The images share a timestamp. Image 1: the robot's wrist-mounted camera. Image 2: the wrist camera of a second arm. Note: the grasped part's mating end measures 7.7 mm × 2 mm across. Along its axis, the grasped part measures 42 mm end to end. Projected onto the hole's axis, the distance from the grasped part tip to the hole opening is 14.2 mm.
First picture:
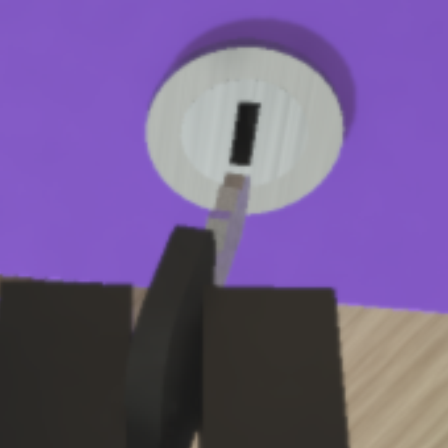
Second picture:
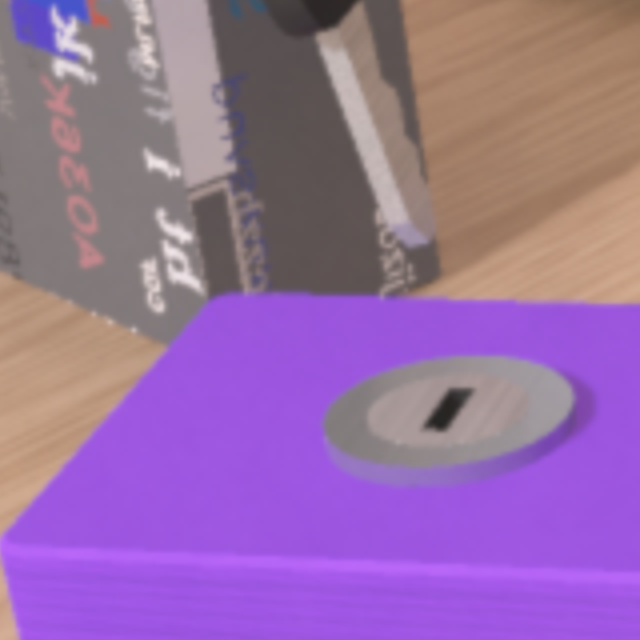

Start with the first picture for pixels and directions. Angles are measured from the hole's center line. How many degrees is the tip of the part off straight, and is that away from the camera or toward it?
3°, away from the camera
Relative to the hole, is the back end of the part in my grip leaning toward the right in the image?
No
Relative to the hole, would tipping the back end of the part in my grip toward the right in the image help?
Yes
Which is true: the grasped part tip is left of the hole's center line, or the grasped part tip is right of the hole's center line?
left
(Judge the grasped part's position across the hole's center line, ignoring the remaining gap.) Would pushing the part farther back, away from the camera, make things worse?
No
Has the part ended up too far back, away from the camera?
No
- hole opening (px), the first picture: [244, 133]
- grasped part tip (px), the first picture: [240, 184]
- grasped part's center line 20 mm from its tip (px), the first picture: [198, 299]
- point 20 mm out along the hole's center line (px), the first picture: [250, 244]
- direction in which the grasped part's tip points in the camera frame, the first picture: [0.22, -0.57, 0.79]
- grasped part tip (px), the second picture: [422, 239]
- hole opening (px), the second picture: [448, 409]
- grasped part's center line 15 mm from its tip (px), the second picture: [359, 72]
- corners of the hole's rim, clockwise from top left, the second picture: [449, 388], [476, 388], [446, 431], [419, 430]
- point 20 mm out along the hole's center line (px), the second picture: [415, 190]
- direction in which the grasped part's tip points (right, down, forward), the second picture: [0.26, 0.85, 0.45]
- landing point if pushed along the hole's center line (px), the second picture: [445, 393]
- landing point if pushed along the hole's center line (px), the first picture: [236, 108]
